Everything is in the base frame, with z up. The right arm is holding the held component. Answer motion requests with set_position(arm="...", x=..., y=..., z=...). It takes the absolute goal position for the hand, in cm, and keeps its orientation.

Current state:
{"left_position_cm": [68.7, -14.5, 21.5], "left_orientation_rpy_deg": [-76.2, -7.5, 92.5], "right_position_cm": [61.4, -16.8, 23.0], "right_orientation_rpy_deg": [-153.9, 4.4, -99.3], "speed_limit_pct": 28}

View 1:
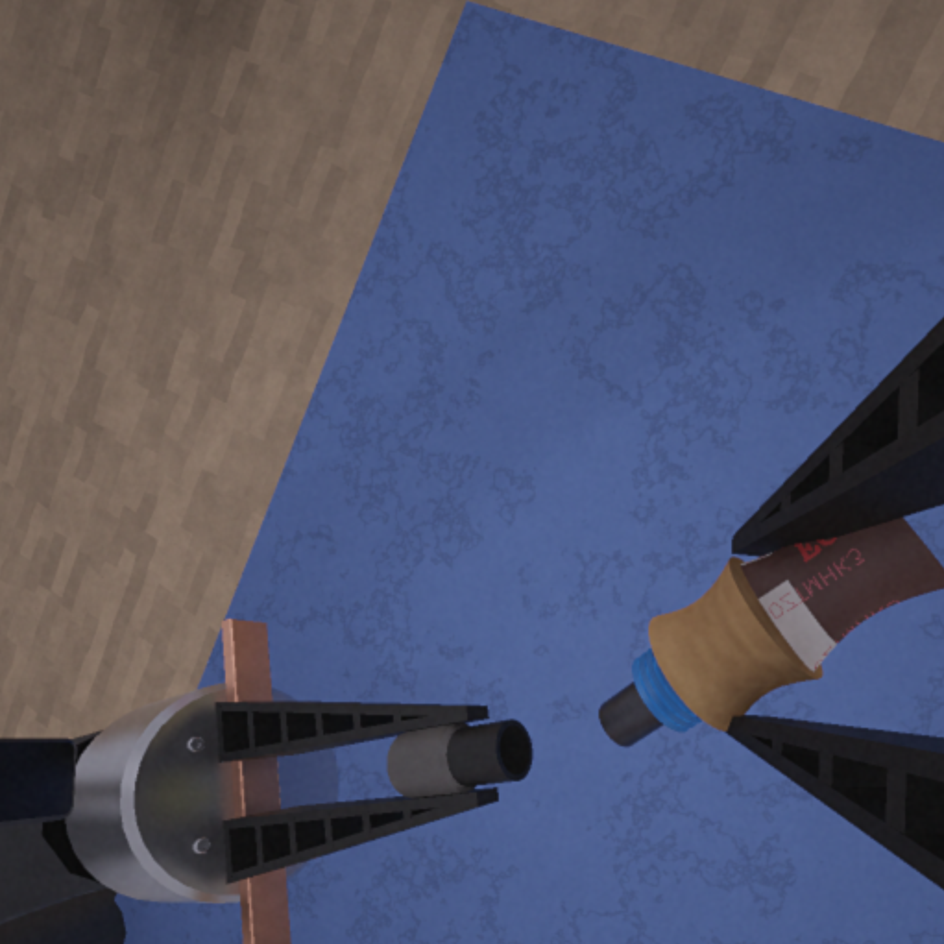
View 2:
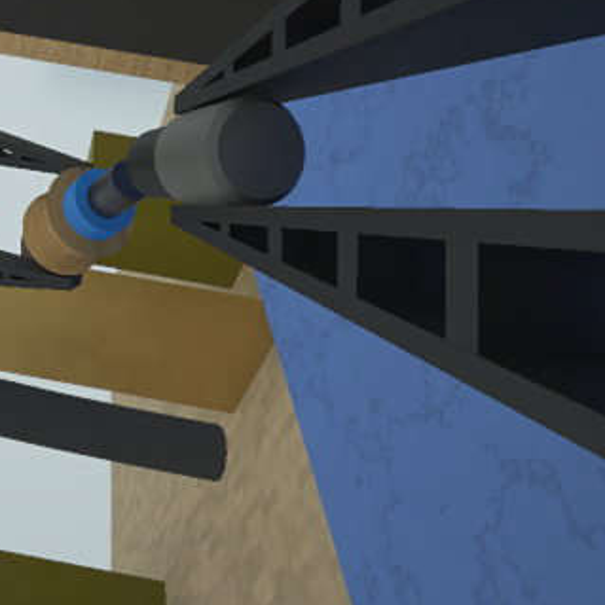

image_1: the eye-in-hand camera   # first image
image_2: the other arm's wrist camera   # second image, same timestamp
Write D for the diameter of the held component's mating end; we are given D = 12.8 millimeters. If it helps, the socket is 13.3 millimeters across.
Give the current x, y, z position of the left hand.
[68.7, -14.5, 21.5]
